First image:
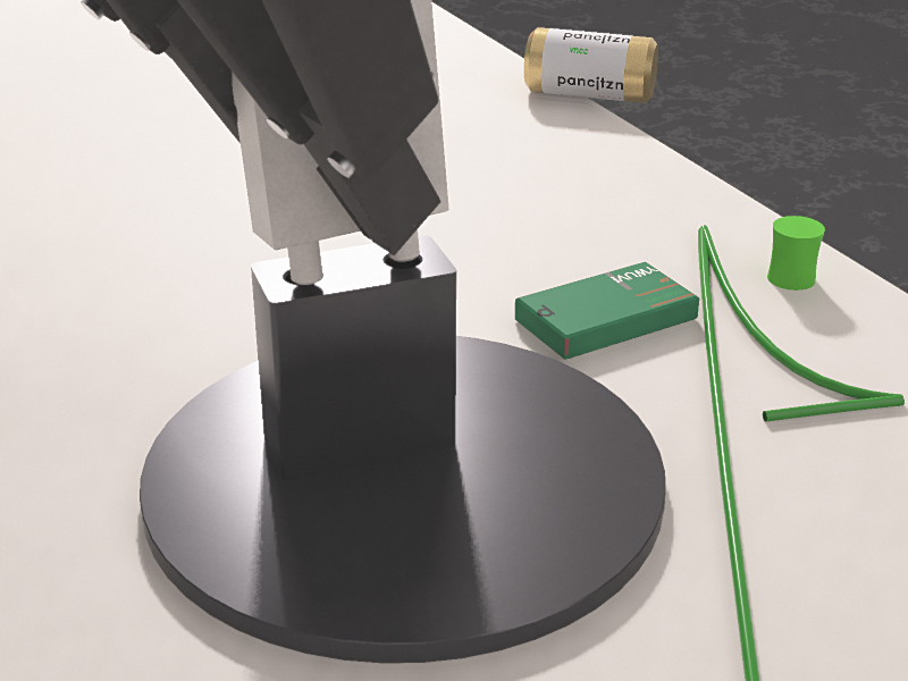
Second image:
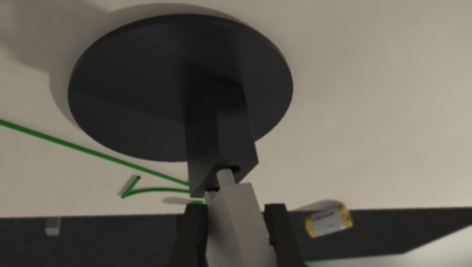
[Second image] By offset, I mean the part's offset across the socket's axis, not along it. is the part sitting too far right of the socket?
no
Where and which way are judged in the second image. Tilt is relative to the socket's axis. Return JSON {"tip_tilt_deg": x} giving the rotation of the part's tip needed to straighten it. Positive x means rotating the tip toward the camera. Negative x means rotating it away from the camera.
{"tip_tilt_deg": -2}
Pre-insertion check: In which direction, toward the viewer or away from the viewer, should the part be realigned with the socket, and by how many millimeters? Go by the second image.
Away from the viewer, 1.5 mm
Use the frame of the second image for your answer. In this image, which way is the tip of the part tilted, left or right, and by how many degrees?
Left, 8 degrees
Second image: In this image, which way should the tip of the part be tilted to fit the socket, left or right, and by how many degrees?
Right, 8 degrees
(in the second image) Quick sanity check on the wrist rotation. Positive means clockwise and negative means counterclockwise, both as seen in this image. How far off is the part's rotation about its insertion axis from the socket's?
-6°
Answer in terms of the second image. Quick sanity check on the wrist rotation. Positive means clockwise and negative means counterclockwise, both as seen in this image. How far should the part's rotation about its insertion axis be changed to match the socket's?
6°
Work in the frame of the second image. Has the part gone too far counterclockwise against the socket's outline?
Yes
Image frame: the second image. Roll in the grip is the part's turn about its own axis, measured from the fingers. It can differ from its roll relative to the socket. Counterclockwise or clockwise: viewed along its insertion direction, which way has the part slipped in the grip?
It has slipped clockwise in the grip.
